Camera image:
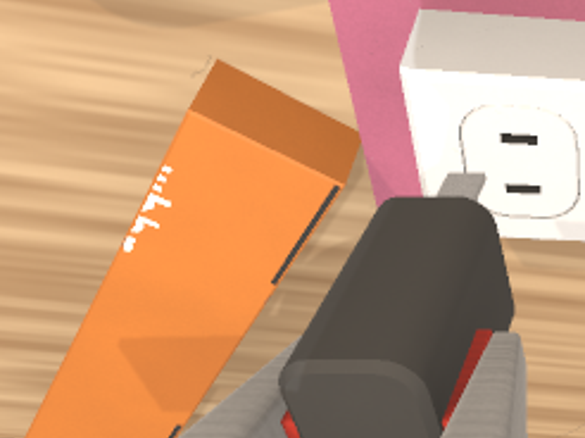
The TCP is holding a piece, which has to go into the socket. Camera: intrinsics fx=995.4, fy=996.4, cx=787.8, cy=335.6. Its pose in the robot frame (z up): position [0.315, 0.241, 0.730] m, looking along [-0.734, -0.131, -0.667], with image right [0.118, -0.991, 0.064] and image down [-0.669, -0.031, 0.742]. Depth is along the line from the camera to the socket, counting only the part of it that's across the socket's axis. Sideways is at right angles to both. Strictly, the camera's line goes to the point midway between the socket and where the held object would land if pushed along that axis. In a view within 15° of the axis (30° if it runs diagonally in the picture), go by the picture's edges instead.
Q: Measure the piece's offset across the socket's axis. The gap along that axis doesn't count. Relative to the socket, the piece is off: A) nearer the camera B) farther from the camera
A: A
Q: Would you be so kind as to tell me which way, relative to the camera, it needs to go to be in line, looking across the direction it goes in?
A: Away from the camera
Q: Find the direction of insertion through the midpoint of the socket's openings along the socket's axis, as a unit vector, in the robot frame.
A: [0.00, 0.00, -1.00]
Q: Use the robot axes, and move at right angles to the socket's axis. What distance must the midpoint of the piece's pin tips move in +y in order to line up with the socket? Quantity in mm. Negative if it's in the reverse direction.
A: -4
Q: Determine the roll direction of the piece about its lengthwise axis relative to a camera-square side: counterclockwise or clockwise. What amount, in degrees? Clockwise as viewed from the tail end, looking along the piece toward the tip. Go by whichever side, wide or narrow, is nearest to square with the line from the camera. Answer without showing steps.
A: Counterclockwise, 30°
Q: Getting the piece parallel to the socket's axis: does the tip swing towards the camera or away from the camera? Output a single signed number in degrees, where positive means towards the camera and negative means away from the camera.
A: 7
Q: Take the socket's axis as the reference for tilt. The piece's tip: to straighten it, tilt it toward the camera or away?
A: Toward, by 7°.
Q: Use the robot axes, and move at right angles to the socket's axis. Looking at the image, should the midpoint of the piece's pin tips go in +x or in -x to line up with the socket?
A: -x
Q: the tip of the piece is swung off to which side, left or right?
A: right
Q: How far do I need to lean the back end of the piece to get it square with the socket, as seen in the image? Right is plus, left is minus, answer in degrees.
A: 6°
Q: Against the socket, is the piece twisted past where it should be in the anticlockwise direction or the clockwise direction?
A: anticlockwise
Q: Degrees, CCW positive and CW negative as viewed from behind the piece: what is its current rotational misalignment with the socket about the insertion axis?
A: 7°
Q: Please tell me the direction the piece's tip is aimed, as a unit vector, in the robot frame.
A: [-0.14, -0.08, -0.99]
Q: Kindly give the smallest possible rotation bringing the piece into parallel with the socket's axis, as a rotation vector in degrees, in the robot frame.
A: [5, -8, 0]
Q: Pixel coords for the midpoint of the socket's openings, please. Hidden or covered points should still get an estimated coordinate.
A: [521, 164]
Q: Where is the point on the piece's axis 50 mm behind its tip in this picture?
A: [387, 398]
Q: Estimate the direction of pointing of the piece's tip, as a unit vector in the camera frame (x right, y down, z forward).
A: [0.00, -0.64, 0.77]
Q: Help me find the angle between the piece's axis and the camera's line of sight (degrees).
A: 36°
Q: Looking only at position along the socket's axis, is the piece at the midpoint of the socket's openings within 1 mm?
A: No
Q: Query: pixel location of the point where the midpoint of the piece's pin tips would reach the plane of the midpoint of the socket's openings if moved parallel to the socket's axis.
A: [493, 121]
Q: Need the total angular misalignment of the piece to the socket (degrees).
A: 9°
